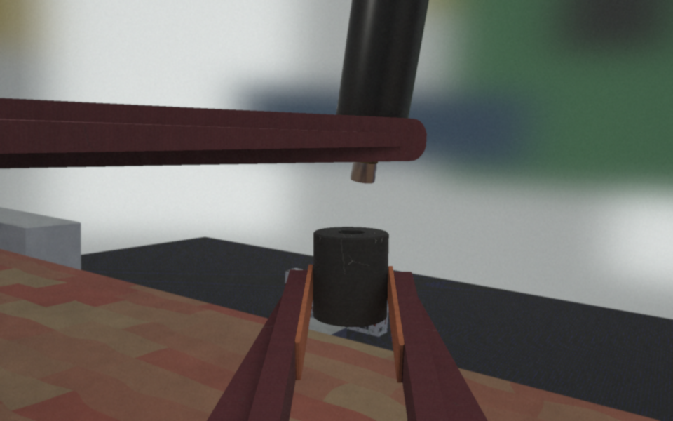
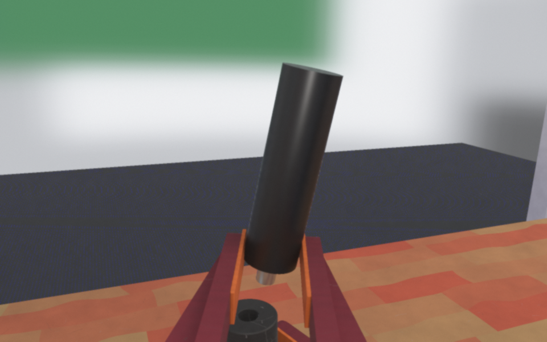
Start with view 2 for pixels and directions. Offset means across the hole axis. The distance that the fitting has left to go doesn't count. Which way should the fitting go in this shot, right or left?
It should go left.
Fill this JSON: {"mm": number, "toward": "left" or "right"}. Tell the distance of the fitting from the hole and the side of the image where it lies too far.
{"mm": 6.1, "toward": "right"}
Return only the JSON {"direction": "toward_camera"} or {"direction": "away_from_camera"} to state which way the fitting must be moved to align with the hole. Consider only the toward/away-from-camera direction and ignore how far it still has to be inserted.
{"direction": "away_from_camera"}
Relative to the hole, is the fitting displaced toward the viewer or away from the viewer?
Toward the viewer
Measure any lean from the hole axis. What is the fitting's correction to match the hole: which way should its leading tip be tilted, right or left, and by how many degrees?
Right, 12 degrees
